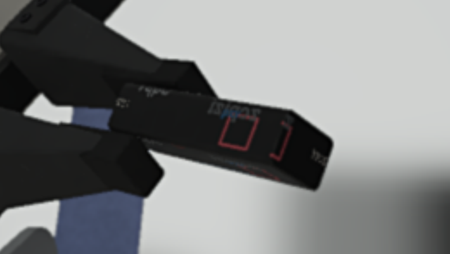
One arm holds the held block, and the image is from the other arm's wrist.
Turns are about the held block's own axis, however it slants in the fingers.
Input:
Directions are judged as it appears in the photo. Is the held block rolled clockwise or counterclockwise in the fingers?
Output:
Counterclockwise
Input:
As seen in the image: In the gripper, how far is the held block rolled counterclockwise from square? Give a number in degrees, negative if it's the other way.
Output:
+19.9
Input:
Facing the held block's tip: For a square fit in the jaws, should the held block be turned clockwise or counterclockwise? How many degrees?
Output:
Clockwise, 19.9°
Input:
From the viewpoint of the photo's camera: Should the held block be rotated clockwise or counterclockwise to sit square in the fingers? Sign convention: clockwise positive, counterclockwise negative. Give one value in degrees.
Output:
+19.9
